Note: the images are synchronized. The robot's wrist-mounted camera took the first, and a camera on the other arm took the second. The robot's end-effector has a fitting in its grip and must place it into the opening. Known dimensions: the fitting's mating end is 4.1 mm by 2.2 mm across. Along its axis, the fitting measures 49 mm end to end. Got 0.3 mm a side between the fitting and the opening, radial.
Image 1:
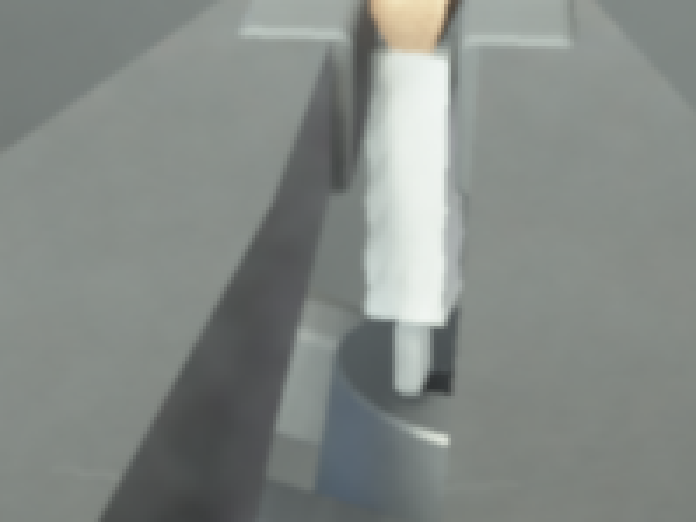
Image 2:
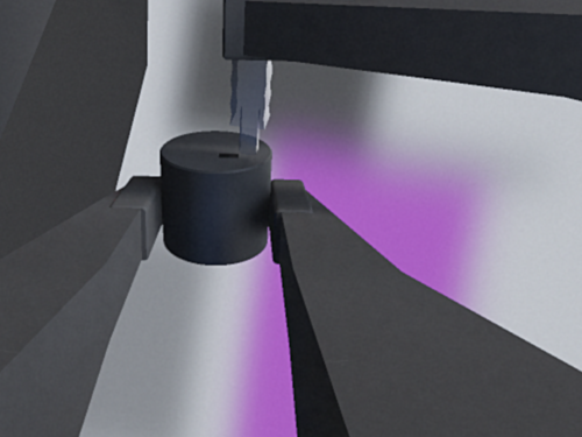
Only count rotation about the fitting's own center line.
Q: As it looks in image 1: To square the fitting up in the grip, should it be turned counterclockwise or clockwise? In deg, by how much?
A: counterclockwise, 10°
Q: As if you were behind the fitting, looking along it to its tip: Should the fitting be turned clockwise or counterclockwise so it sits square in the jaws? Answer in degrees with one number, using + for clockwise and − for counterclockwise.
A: -10
